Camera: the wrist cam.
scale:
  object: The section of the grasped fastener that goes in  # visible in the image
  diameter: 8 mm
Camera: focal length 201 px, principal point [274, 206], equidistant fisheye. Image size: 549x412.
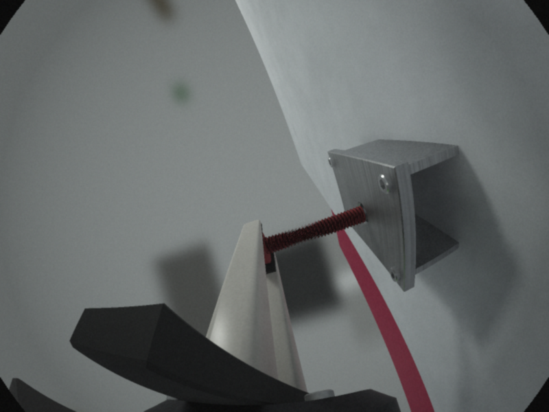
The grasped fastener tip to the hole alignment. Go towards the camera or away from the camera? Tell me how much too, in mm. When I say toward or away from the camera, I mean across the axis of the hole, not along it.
0.1 mm away
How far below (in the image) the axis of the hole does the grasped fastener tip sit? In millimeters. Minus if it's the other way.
0.2
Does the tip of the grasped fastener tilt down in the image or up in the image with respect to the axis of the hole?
down
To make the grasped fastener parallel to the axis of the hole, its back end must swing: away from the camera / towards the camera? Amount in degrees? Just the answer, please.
1° away
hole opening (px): [362, 213]
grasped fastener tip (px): [362, 213]
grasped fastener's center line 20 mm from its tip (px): [321, 228]
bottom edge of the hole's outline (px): [366, 222]
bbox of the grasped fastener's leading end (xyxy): [358, 205, 366, 222]
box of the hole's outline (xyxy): [358, 203, 367, 222]
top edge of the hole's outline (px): [359, 203]
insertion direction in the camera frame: [0.93, -0.34, -0.10]
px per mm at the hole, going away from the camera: 0.6
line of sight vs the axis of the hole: 73°
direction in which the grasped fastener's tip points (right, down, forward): [0.95, -0.31, -0.09]
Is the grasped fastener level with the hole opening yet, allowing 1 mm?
yes
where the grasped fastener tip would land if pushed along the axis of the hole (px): [362, 213]
